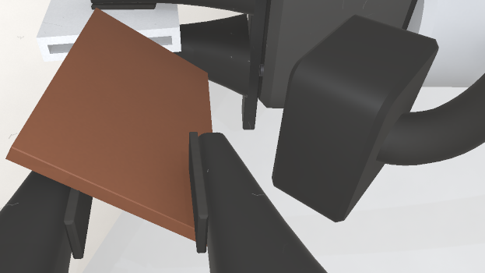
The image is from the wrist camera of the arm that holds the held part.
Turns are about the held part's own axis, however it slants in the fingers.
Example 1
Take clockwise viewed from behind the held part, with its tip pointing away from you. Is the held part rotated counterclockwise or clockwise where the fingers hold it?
Clockwise
